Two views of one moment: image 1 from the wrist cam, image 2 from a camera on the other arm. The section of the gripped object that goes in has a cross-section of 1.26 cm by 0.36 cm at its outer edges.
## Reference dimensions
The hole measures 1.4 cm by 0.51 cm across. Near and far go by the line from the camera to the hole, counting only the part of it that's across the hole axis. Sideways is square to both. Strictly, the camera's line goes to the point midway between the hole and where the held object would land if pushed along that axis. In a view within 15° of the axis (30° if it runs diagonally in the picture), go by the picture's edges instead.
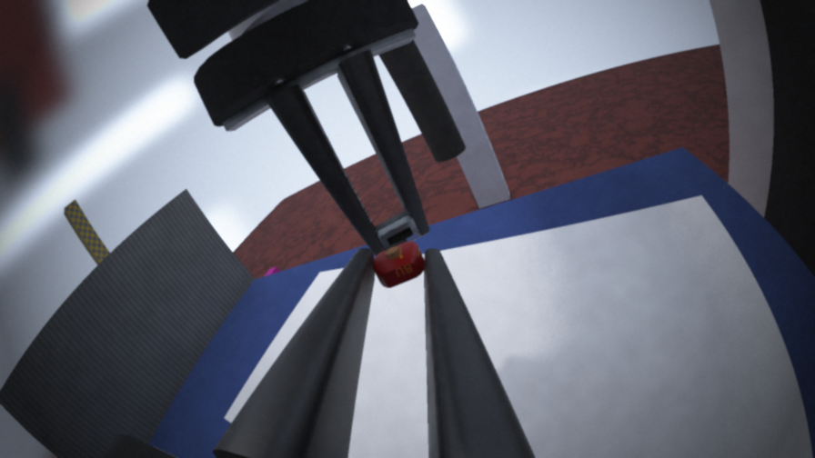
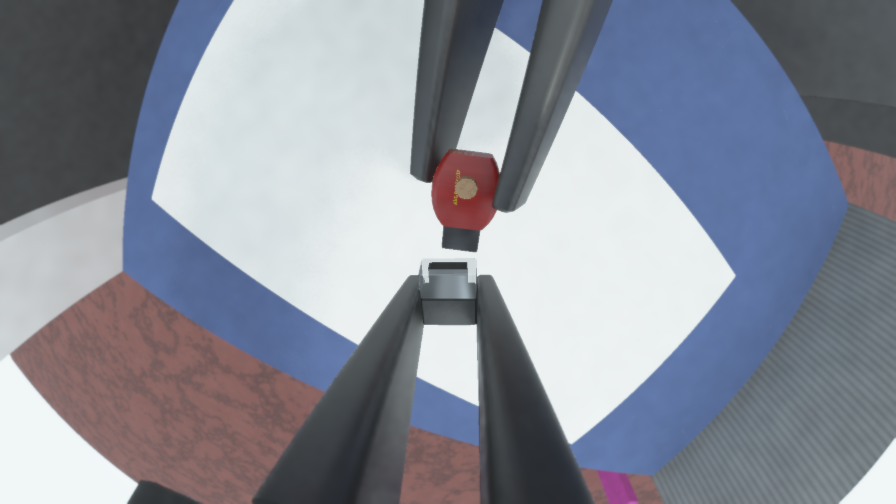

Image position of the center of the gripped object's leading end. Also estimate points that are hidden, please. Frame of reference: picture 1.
[396, 246]

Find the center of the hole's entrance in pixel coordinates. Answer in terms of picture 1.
[400, 236]

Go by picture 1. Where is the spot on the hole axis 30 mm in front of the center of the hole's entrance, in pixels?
[411, 254]

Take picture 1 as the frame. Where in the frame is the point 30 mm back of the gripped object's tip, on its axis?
[399, 271]

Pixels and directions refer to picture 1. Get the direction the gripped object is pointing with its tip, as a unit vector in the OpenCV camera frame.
[-0.10, -0.31, 0.95]

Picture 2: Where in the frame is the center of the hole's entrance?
[448, 265]

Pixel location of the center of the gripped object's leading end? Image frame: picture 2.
[459, 248]

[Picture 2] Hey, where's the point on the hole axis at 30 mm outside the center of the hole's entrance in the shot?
[444, 184]

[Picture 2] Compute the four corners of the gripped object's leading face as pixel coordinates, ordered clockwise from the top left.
[443, 243], [476, 248], [476, 252], [442, 248]

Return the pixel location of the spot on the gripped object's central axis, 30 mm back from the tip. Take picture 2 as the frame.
[469, 164]

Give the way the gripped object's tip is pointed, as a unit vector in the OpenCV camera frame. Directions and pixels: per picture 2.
[-0.10, 0.87, 0.49]

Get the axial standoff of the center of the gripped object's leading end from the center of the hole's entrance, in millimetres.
6.2 mm

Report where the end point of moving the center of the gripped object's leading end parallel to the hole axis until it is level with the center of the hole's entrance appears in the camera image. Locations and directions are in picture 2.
[459, 263]

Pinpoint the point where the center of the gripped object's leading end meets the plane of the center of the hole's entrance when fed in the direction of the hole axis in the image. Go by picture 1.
[394, 242]

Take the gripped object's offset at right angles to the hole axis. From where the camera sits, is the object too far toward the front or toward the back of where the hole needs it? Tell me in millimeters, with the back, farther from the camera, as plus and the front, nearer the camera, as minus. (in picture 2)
+1.3 mm

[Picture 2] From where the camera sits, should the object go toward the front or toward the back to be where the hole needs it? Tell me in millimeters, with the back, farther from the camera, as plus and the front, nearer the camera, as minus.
-1.3 mm

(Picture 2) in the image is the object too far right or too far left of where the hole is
too far right

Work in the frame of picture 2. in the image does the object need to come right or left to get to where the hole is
left

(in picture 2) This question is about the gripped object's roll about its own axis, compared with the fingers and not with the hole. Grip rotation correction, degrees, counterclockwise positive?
-22°

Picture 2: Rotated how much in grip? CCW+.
+22°

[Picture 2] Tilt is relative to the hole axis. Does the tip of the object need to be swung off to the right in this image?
Yes.

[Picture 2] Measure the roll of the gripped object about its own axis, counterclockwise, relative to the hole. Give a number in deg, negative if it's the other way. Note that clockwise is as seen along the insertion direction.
-3

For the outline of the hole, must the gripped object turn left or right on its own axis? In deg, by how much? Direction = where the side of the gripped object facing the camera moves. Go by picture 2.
Right, 3°

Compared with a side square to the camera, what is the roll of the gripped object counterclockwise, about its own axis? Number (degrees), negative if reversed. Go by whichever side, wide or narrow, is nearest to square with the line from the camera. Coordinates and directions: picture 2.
-1
